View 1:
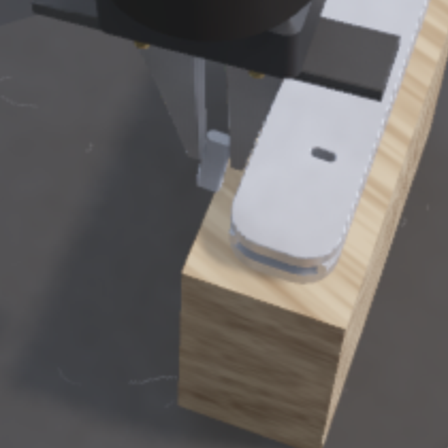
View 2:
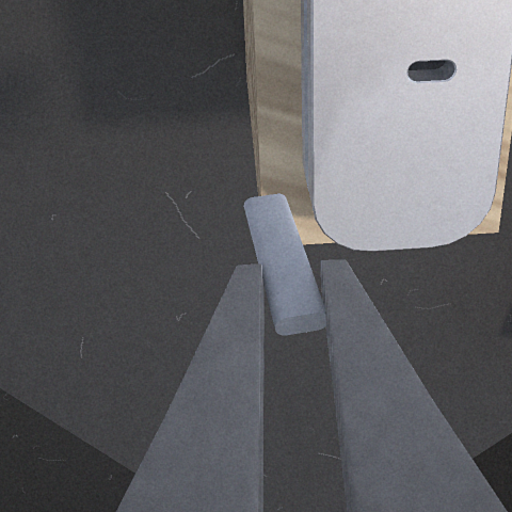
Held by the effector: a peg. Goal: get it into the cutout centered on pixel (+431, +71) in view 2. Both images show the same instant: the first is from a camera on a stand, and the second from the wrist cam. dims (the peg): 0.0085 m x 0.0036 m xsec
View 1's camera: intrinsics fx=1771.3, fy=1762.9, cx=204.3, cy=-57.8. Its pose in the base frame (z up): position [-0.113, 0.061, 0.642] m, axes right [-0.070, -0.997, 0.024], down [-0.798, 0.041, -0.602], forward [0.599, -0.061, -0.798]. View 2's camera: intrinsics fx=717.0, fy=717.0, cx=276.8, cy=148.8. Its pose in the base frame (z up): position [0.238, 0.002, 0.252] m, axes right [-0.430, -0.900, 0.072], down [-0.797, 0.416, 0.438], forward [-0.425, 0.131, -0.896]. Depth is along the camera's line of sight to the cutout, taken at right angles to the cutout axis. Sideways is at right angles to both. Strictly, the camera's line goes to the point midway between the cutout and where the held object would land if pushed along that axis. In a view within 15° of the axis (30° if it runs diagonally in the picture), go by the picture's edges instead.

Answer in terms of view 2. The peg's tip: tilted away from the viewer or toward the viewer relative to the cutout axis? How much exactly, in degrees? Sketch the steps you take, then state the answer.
Tip at (265, 203)
30 mm back along its center line: (296, 304)
If it were straight, that would be at (276, 299)
The difference has a component of 12.1 px away from the viewer
At about 5.14 px/mm, that's 12.1 / 5.14 = 2.4 mm
Its back end leans asin(2.4 / 30) = 5° that way, so its tip points toward the viewer
Answer: toward, 5°
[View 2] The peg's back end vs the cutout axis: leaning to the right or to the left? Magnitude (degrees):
right, 5°
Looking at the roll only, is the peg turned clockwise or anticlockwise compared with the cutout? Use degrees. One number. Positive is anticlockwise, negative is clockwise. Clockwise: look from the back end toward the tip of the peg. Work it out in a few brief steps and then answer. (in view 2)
Across its tip, its midline runs from (244, 206) to (286, 200)
Matched to the cutout, that would run from (244, 205) to (286, 200)
So it's rolled about 2° anticlockwise
Answer: 2
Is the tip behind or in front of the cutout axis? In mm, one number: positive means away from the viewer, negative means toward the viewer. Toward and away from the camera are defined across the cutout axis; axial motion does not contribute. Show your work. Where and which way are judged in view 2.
View 2: tip at (265, 203), cutout at (431, 71)
View 1: tip at (208, 184), cutout at (323, 154)
Let g be the gap along the axis, d the offset away from view 2's camera, and s the offset to the right in view 2
s ≈ -38.1 mm
In view 2 it looks 0.8 mm out along the axis: 0.43 g + 0.85 d + 0.29 s = 0.8
In view 1 it looks -15.6 mm out along the axis: 0.51 g - 0.85 d + 0.13 s = -15.6
Solving: g = 1.3 mm, d = 13.3 mm
Answer: 13.3
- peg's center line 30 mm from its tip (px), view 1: (218, 144)
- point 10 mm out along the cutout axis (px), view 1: (325, 139)
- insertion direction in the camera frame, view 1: [-0.02, 0.60, 0.80]
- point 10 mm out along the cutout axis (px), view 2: (447, 91)
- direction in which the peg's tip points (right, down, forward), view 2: [-0.18, -0.47, 0.86]
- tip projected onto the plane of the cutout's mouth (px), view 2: (264, 199)
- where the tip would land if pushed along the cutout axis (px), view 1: (208, 186)
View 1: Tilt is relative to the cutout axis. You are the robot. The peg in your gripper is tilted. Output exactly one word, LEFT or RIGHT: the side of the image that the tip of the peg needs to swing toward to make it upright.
RIGHT
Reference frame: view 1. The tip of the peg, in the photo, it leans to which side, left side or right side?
left
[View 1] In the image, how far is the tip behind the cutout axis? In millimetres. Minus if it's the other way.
-16.9
